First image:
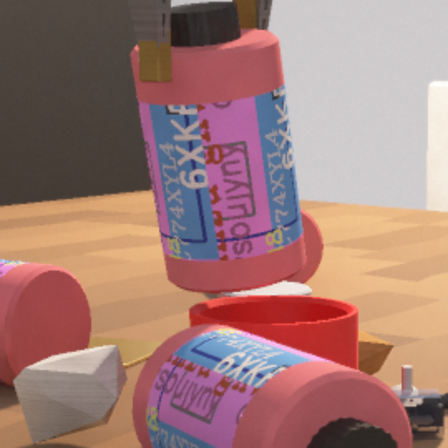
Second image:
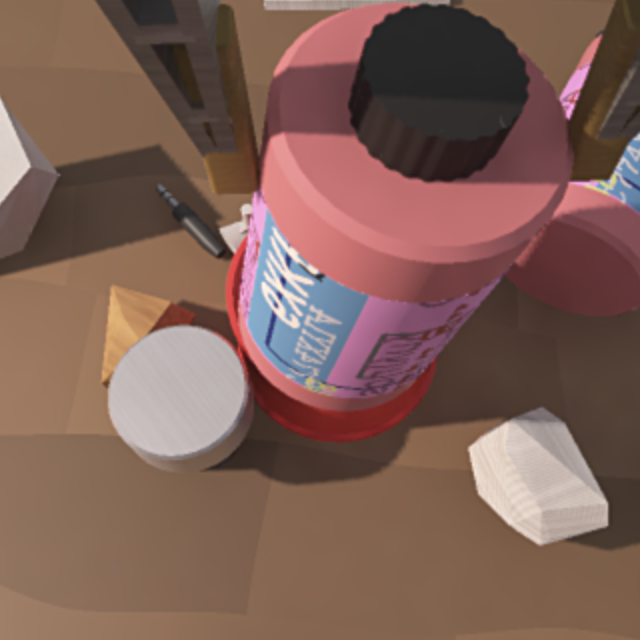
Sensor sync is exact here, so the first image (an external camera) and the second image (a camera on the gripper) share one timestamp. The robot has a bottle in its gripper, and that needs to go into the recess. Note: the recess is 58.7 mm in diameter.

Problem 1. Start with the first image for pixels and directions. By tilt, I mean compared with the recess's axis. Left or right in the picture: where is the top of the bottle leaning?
Left

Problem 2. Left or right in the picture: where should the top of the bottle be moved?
Right

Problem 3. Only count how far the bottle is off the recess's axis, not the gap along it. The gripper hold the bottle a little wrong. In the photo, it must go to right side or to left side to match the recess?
Right side

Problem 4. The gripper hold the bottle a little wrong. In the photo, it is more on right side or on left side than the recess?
Left side

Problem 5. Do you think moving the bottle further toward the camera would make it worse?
No

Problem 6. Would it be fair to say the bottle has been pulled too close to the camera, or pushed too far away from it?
pushed

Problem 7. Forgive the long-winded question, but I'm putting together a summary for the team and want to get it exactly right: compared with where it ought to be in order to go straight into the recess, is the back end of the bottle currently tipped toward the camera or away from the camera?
Toward

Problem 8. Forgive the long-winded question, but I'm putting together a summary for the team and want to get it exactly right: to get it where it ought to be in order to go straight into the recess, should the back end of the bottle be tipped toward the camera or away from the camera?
Away
